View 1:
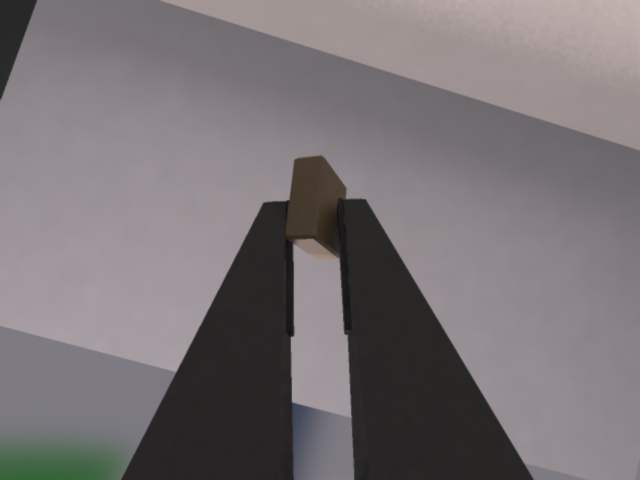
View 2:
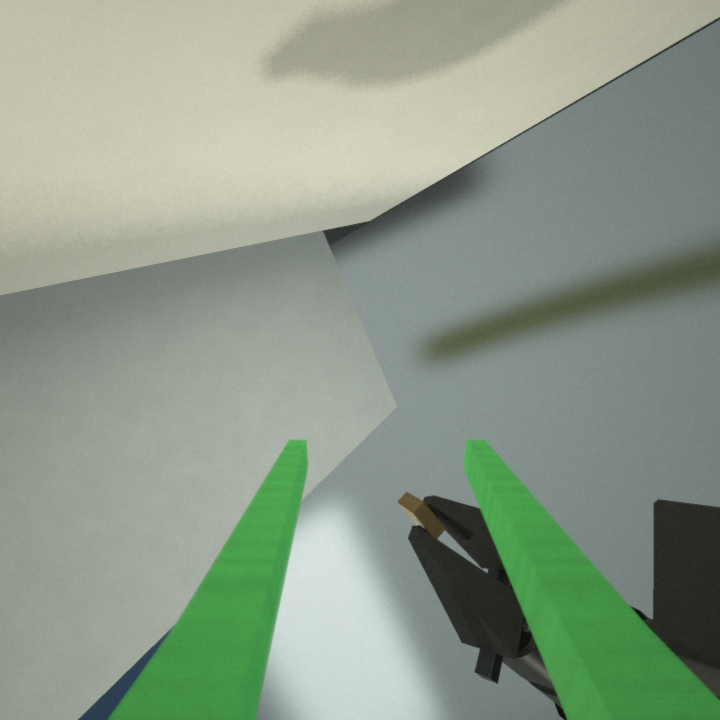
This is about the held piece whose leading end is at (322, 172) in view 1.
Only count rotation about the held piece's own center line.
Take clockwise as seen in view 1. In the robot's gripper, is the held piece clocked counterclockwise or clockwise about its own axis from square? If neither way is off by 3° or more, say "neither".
Counterclockwise
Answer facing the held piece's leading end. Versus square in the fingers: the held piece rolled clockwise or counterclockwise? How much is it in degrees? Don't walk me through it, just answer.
22° clockwise
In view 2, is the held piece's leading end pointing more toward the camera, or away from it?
Toward
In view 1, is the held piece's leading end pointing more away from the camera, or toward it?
Away
